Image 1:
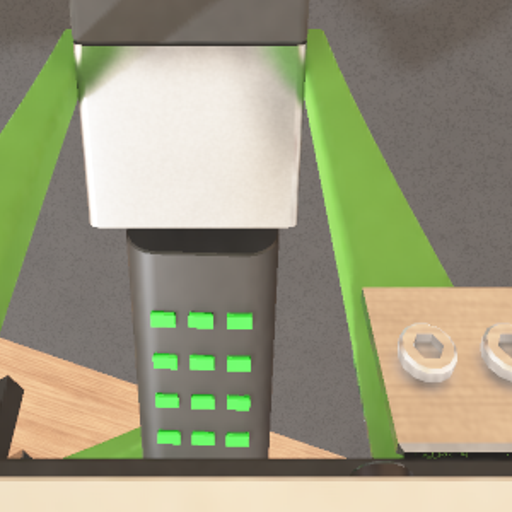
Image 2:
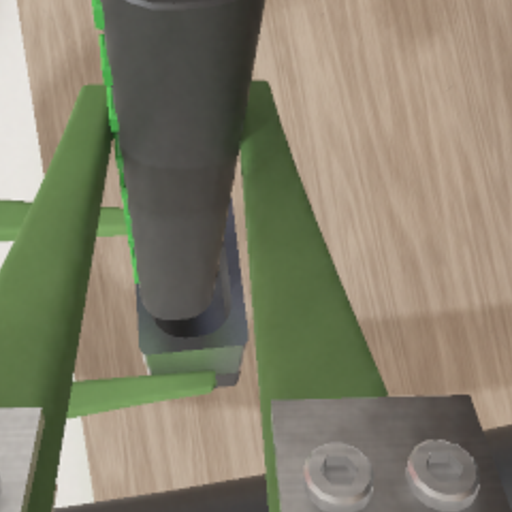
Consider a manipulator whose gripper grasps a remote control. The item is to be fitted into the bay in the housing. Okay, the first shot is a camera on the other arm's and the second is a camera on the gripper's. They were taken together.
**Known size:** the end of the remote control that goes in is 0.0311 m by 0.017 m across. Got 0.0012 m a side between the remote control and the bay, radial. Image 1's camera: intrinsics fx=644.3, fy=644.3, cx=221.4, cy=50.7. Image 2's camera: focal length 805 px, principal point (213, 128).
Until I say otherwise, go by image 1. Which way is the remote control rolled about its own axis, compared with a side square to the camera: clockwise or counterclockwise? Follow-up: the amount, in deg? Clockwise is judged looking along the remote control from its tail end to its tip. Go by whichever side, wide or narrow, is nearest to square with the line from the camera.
4.0 degrees counterclockwise
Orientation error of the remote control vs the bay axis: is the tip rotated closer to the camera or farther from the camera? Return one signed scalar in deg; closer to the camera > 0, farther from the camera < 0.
+1.9
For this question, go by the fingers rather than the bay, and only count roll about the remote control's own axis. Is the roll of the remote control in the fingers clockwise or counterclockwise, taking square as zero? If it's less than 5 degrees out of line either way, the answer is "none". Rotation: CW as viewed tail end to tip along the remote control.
counterclockwise
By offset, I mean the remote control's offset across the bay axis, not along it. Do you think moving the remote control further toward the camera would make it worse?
Yes
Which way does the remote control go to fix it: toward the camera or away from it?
Away from the camera, 3.2 mm.
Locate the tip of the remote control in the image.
(203, 225)
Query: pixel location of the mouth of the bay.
(195, 188)
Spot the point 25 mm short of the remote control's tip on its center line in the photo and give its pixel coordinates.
(204, 315)
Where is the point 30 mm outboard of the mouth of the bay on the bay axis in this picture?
(197, 301)
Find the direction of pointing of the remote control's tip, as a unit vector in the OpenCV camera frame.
[0.00, -0.91, -0.41]
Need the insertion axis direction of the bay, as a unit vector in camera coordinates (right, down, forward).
[0.00, -0.93, -0.38]
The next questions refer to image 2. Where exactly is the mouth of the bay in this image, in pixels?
(187, 267)
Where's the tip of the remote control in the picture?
(172, 253)
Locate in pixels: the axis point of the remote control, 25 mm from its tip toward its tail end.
(172, 216)
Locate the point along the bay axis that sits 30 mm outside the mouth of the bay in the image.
(185, 225)
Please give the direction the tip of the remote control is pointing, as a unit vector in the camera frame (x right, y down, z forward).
[-0.05, 0.45, 0.89]
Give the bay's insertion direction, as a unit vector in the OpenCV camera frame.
[-0.01, 0.44, 0.90]
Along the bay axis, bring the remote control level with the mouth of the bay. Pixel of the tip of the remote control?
(173, 262)
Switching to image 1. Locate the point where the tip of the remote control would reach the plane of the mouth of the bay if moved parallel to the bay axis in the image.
(202, 197)
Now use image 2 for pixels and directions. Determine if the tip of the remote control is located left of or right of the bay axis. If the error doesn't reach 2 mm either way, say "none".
left
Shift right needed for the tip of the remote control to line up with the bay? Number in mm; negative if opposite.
+3.2
